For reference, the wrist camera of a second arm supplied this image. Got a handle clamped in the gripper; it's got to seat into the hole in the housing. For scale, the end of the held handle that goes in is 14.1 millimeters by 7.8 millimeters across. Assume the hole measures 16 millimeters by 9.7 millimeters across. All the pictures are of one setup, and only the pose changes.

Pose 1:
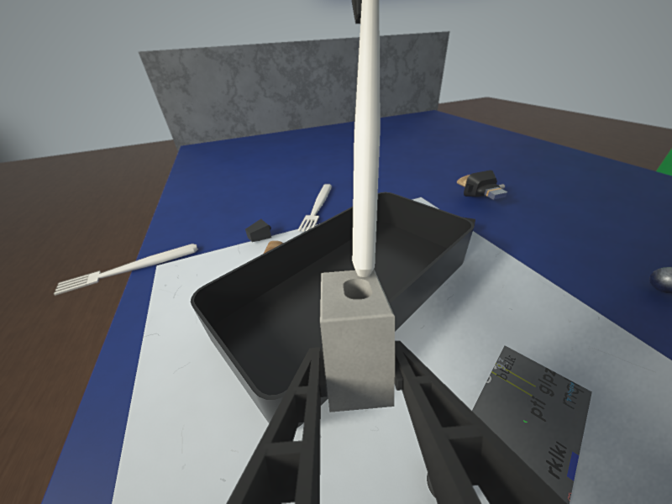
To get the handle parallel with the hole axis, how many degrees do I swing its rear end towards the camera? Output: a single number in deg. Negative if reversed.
3.5
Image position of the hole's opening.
(357, 288)
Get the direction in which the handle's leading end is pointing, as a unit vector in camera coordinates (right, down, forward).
[0.00, 0.96, 0.28]

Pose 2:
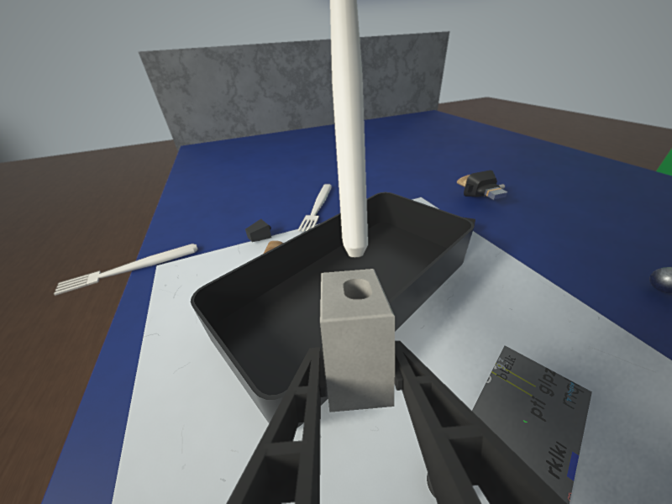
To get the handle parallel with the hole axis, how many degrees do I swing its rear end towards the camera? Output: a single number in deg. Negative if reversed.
0.0
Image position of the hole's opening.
(357, 288)
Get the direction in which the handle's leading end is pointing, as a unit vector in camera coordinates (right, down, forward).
[0.07, 0.94, 0.34]

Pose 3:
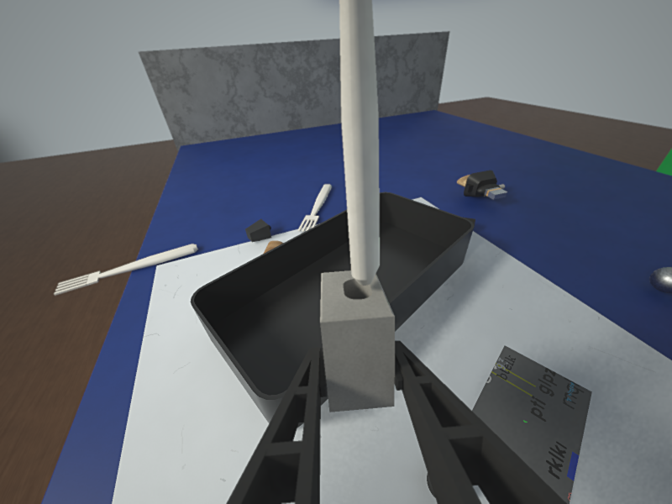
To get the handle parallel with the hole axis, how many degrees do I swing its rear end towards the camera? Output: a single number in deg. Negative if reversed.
-8.1
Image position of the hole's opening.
(357, 288)
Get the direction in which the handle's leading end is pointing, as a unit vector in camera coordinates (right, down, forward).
[0.08, 0.88, 0.47]

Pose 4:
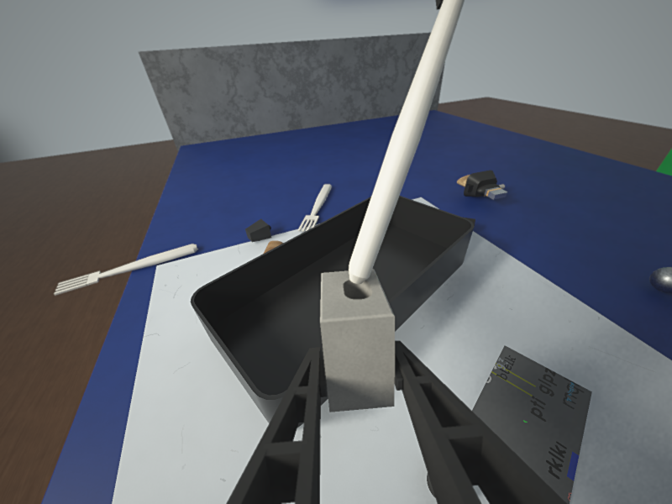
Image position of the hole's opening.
(357, 288)
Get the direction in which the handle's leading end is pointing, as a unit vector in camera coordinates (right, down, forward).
[-0.28, 0.90, 0.33]

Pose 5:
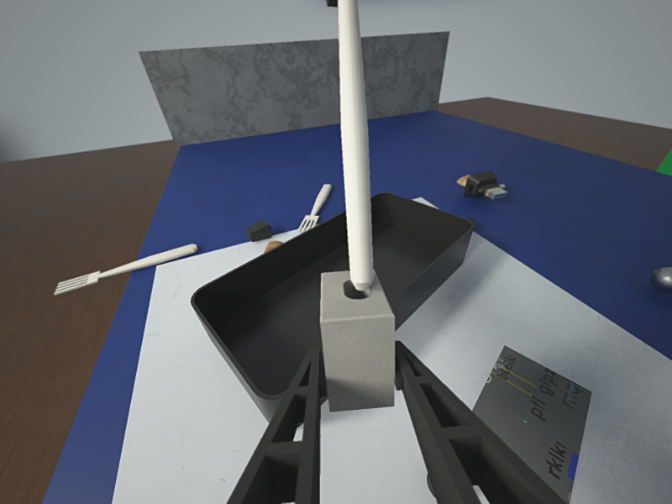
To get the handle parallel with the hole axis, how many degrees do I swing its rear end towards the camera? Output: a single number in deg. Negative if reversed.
3.0
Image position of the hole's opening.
(357, 288)
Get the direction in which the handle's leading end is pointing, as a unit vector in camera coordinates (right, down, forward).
[0.07, 0.96, 0.29]

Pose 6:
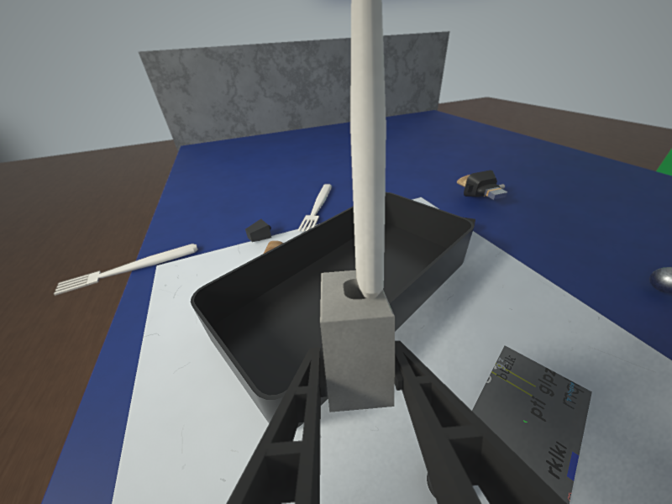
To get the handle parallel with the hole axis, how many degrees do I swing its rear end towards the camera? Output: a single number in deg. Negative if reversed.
-6.6
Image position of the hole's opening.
(357, 288)
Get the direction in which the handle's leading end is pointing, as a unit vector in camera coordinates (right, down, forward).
[0.06, 0.89, 0.44]

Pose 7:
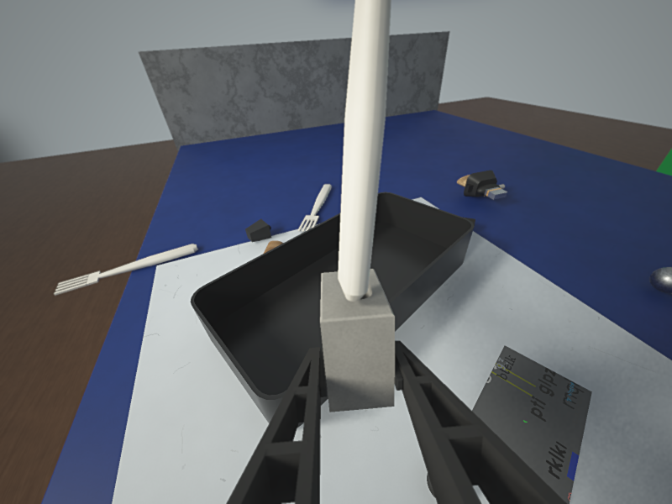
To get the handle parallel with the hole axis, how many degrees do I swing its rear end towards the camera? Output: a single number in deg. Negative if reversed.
-5.3
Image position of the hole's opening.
(357, 288)
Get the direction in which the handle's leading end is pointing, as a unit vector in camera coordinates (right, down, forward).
[-0.03, 0.90, 0.43]

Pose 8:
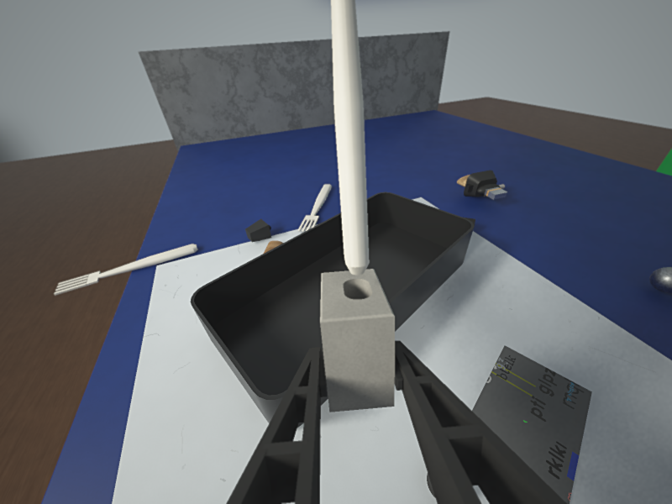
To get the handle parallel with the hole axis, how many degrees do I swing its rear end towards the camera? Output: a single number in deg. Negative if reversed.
-0.1
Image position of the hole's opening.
(357, 288)
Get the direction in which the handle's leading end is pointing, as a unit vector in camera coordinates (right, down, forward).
[0.07, 0.94, 0.34]
